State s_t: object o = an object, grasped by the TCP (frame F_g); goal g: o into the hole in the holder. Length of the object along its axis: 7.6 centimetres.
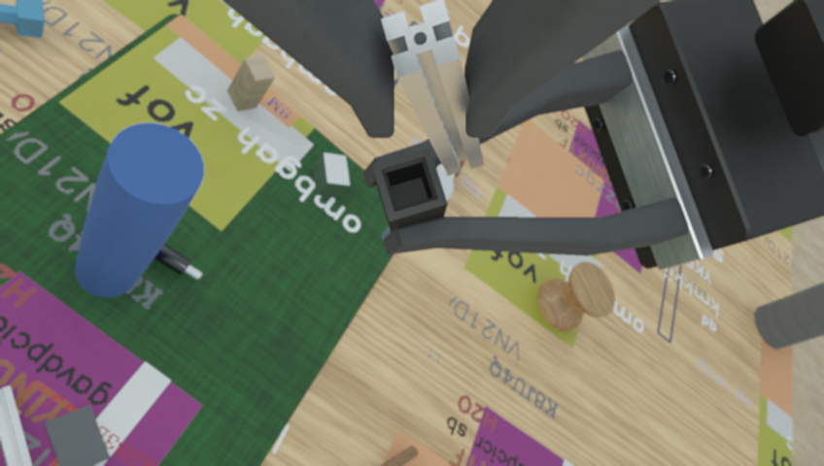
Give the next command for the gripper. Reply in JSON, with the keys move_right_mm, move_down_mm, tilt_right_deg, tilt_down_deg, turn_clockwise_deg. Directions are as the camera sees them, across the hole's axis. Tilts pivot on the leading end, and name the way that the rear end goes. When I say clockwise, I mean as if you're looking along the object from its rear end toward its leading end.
{"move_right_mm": -13.6, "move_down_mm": 7.0, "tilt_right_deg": 9, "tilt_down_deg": -2, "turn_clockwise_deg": -2}
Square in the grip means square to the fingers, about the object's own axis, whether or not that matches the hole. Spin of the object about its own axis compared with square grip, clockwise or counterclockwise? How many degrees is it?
15 degrees counterclockwise
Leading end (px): [461, 152]
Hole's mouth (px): [409, 184]
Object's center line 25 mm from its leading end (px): [452, 127]
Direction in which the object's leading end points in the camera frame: [0.15, 0.11, 0.98]
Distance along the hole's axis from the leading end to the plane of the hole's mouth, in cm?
Unclear from nearly end-on: roughly 0.00 to 1.80 cm. A side view would settle it.
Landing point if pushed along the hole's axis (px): [459, 159]
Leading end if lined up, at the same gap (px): [409, 178]
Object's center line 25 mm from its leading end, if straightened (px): [469, 123]
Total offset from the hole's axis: 1.53 cm
